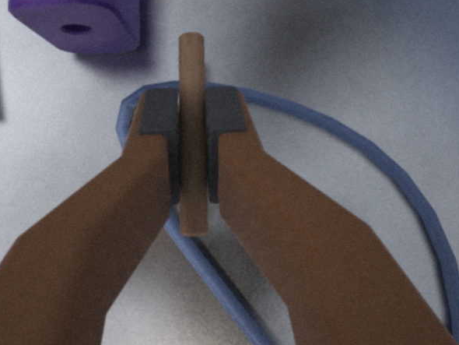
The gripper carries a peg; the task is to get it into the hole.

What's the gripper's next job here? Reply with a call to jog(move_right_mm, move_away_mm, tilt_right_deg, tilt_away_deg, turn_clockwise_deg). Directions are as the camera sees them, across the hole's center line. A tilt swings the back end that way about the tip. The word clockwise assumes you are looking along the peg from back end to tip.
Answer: jog(-34.2, -2.5, 1, 3, 0)
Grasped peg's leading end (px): (191, 35)
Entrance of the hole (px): (77, 29)
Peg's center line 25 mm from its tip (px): (192, 114)
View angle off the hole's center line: 72°
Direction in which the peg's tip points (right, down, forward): [-0.02, -0.97, 0.22]
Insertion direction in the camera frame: [-0.03, -0.98, 0.18]
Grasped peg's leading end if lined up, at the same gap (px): (77, 30)
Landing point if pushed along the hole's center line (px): (191, 34)
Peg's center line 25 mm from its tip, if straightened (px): (193, 115)
